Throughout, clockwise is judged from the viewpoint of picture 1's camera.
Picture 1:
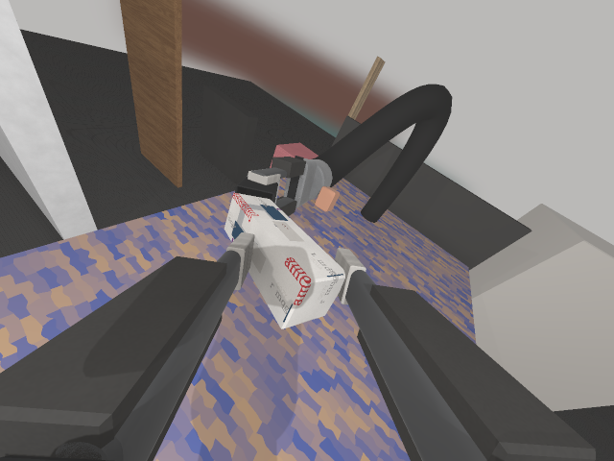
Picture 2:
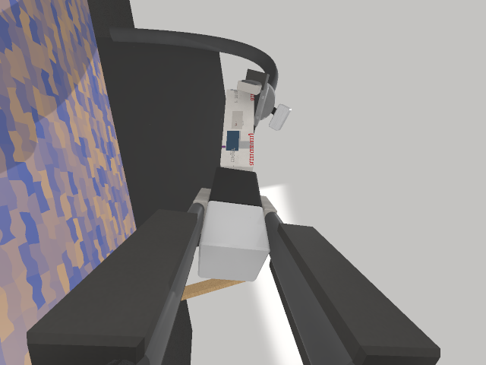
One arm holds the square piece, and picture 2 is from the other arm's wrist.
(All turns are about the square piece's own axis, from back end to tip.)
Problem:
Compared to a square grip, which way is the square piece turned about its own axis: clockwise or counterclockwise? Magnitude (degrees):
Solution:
clockwise, 13 degrees
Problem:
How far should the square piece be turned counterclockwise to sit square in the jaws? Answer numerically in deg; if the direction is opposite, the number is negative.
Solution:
13
